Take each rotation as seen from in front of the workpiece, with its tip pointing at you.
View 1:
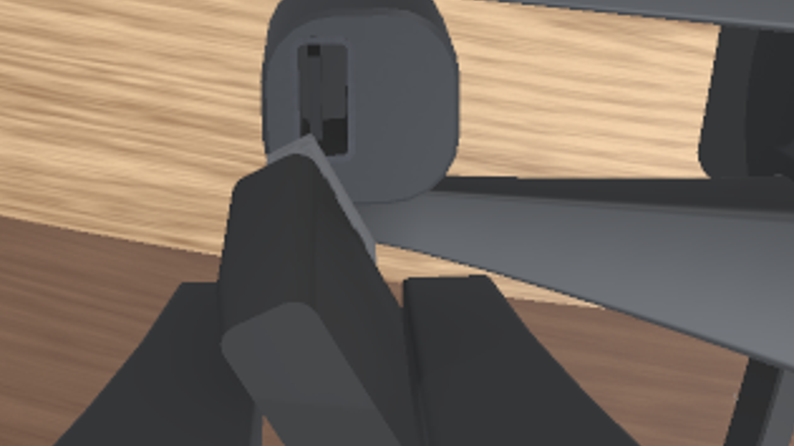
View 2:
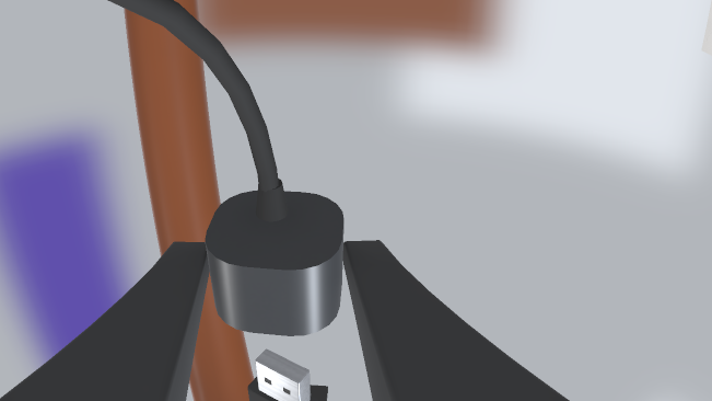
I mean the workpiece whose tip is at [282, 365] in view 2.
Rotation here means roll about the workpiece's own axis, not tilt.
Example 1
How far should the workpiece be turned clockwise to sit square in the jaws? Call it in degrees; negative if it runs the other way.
-27
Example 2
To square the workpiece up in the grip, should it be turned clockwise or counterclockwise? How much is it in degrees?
Counterclockwise, 27 degrees
